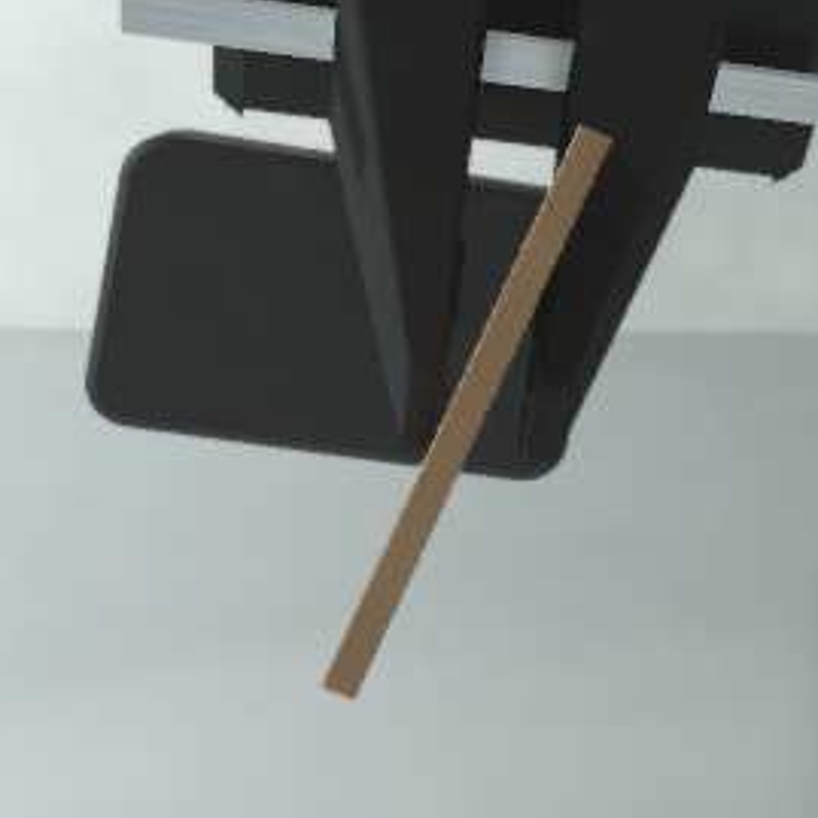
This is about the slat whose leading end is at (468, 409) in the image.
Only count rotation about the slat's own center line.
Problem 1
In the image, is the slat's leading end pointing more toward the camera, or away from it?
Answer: Toward
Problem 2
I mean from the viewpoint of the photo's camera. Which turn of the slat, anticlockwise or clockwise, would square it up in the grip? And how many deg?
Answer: 17 degrees anticlockwise
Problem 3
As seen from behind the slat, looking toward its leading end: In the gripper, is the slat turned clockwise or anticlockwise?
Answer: Anticlockwise
